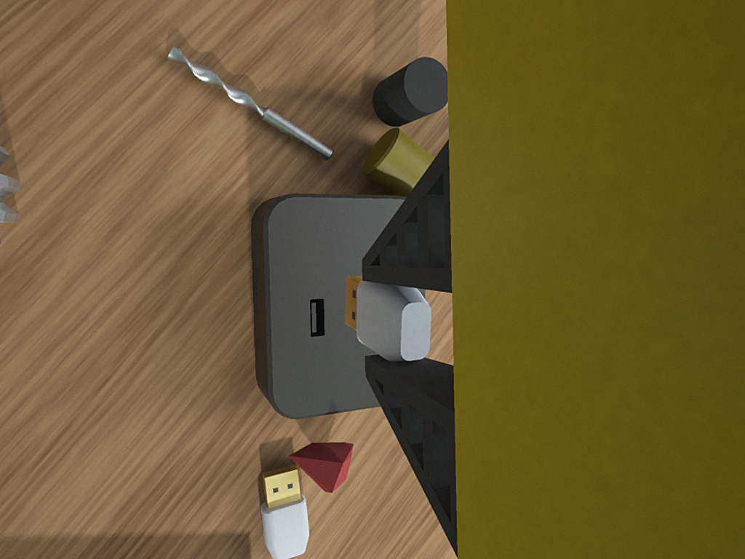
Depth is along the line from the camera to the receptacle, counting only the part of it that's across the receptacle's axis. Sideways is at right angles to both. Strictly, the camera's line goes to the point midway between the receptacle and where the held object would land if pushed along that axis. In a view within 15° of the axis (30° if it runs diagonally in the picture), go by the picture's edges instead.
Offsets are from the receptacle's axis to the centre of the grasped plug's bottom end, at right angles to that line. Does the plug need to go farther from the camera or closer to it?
Farther from the camera, by 7 mm.
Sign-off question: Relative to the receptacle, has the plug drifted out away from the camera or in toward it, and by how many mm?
In toward the camera, 7 mm
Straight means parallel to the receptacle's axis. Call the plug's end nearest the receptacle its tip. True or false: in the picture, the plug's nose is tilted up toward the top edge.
True
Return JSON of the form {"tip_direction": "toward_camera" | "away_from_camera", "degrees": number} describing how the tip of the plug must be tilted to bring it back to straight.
{"tip_direction": "away_from_camera", "degrees": 3}
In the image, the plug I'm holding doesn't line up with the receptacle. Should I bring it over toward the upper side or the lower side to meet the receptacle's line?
lower
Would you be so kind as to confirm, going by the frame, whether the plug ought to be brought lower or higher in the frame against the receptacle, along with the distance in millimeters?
Lower, 9 mm
